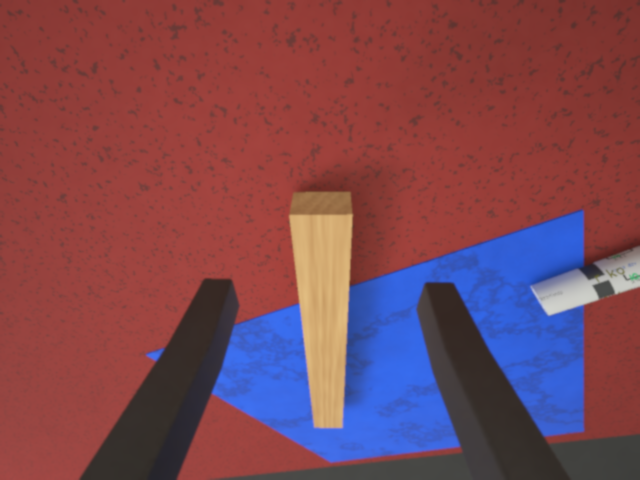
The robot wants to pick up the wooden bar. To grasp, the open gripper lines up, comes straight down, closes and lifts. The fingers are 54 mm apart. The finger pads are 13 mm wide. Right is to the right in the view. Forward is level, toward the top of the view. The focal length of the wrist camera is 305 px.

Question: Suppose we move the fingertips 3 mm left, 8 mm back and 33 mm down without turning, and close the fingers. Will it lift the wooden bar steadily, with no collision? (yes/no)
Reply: no
